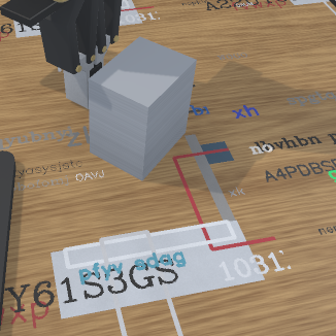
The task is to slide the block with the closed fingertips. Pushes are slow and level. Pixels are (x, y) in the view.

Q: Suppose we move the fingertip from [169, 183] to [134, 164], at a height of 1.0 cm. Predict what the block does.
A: It slides, and turns clockwise by about 10° (seen from above).

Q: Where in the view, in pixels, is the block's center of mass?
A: [140, 108]

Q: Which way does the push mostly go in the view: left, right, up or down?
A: left
